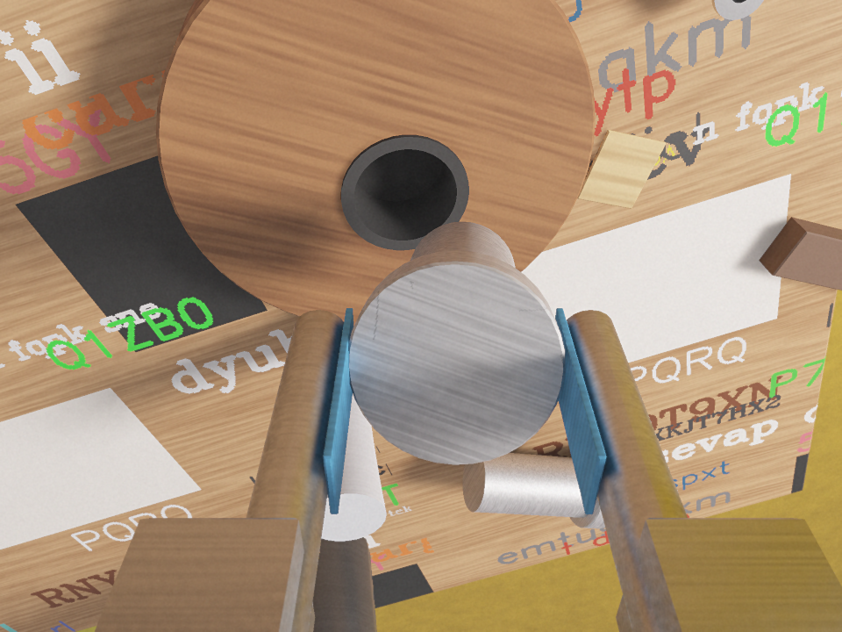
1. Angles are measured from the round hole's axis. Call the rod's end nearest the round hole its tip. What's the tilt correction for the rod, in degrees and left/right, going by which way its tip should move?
6.1° left
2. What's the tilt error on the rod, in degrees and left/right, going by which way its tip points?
6.1° right
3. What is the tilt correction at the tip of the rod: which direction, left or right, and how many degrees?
Left, 6.1°
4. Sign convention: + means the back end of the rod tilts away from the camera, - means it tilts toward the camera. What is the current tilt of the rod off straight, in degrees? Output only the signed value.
-25.1
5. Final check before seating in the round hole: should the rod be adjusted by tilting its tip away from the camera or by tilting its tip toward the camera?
It should be adjusted by tilting its tip 25.1° toward the camera.
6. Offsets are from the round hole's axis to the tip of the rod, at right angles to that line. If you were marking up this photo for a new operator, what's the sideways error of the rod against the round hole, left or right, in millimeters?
Right, 10.3 mm
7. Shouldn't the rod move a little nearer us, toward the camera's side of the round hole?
Yes
